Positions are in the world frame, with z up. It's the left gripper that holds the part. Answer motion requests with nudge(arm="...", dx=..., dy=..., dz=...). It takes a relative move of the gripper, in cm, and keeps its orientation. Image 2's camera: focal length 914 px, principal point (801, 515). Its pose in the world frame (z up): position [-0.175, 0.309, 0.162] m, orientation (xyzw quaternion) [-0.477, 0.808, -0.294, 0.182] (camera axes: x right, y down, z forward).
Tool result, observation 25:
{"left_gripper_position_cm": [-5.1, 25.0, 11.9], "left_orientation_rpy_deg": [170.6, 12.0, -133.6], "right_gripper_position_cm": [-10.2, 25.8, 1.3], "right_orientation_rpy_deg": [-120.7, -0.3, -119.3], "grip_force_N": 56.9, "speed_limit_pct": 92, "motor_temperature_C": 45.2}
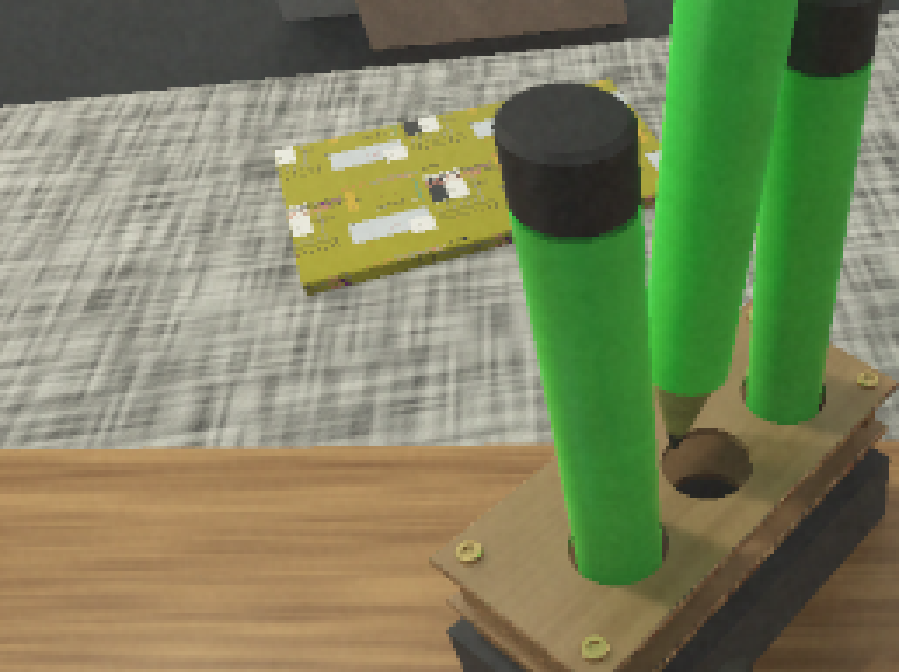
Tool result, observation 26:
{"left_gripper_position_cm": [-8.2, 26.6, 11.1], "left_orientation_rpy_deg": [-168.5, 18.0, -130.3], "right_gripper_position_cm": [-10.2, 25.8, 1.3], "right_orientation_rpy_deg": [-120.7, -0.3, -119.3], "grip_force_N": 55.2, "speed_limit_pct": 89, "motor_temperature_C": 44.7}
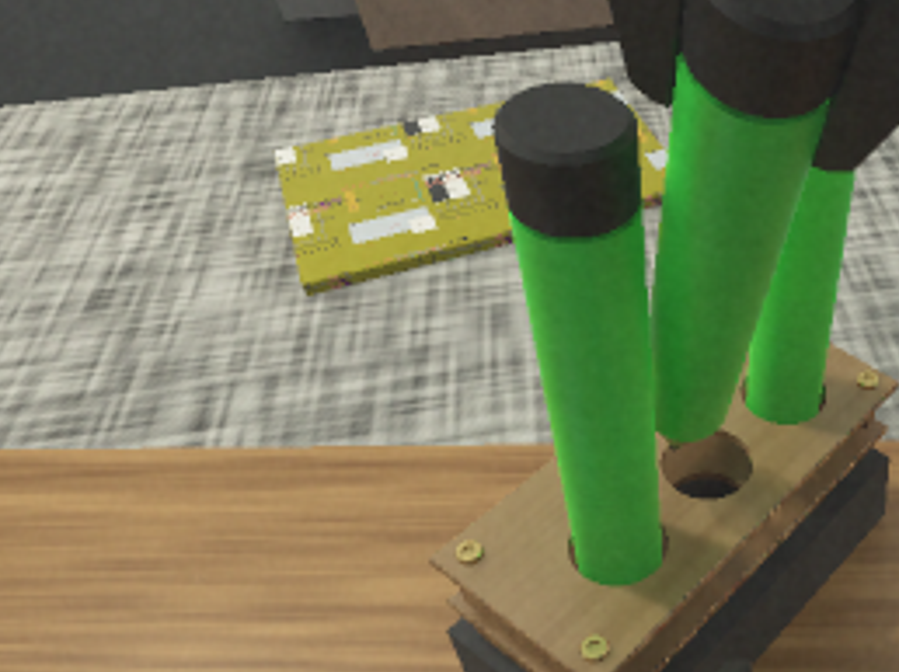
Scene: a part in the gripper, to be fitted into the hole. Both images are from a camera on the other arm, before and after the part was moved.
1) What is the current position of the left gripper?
[-8.2, 26.6, 11.1]
